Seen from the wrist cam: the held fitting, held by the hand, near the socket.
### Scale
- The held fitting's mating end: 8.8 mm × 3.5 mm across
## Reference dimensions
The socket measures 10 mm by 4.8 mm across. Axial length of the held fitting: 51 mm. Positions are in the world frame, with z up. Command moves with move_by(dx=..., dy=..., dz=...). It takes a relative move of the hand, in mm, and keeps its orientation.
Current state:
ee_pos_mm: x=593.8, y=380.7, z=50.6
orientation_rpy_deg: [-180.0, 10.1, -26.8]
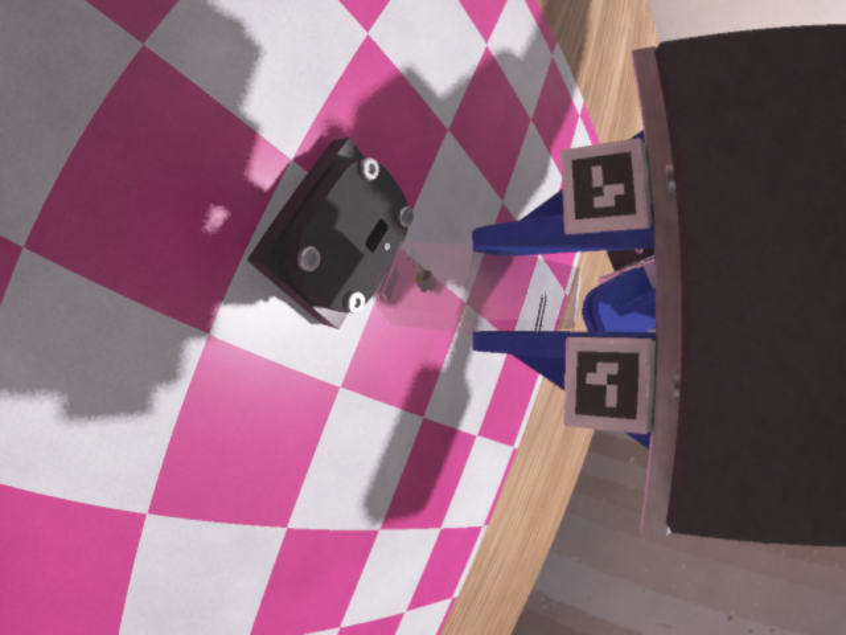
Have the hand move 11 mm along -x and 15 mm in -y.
move_by(dx=-11.0, dy=-15.0, dz=0.0)
